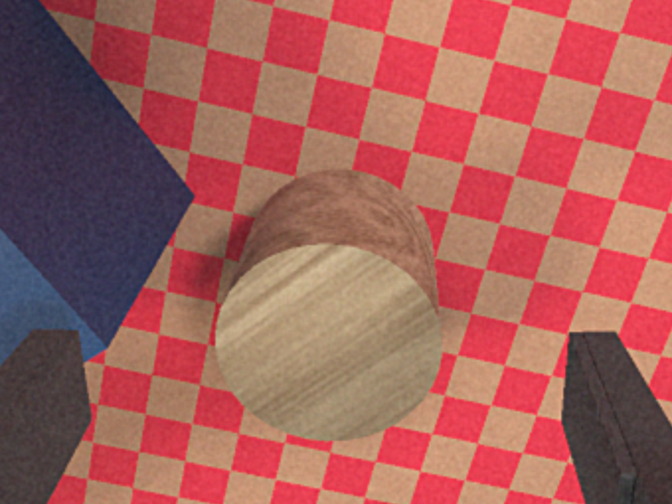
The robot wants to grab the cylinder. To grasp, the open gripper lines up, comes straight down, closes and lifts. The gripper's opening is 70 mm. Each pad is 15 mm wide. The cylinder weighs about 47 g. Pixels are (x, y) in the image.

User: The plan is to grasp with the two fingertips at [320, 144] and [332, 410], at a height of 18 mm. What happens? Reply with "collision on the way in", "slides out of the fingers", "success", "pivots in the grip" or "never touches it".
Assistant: success
